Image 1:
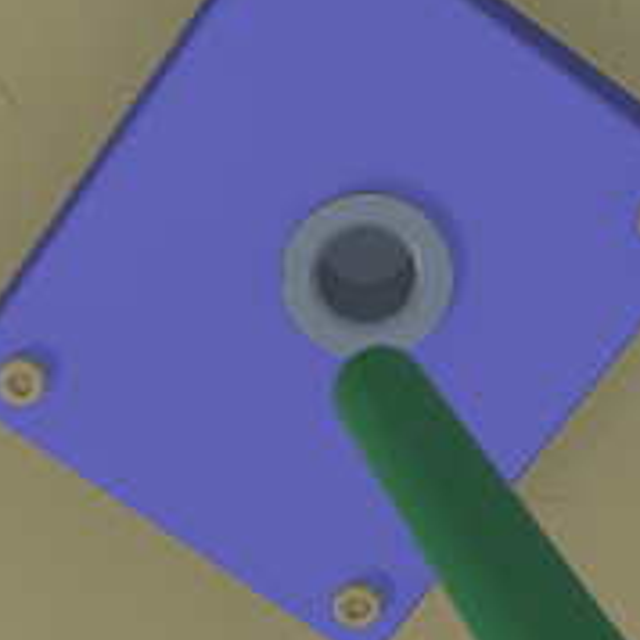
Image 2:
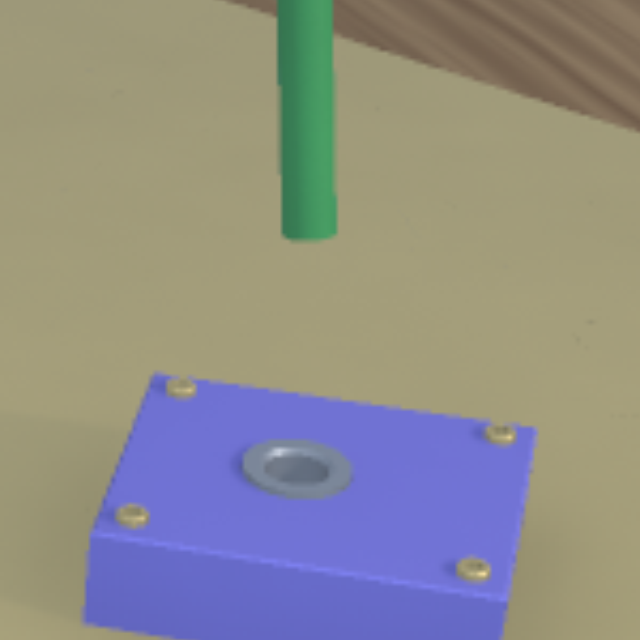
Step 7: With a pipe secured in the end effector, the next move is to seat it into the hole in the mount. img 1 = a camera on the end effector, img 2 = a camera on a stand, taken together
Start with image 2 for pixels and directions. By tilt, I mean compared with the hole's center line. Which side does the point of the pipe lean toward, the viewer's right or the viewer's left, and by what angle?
The viewer's right, 7°
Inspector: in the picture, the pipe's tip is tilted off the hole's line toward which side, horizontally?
Right
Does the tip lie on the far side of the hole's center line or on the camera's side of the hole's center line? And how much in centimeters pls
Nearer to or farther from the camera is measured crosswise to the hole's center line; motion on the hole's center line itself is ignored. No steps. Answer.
0.06 cm to the camera's side
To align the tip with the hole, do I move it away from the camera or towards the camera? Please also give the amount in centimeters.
0.06 cm away
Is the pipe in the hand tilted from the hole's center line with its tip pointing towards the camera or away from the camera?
Towards
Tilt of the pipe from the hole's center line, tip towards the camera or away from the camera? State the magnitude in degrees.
8 degrees towards
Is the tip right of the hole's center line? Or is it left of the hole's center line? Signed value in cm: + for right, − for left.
-0.22
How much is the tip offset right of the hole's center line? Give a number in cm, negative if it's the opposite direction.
-0.22
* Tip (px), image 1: [379, 391]
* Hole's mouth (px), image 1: [366, 278]
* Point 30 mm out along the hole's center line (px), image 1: [370, 374]
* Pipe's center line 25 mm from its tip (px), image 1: [442, 484]
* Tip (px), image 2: [309, 233]
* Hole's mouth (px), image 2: [297, 465]
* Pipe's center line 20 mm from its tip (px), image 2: [306, 105]
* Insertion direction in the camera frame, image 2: [0.01, 0.85, 0.52]
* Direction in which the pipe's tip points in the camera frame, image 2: [0.10, 0.92, 0.38]
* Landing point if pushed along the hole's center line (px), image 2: [283, 465]
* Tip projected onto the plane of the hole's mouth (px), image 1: [373, 256]
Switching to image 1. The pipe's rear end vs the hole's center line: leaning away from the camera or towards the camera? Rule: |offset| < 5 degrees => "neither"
neither
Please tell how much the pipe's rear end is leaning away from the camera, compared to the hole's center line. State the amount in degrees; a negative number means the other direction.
-2
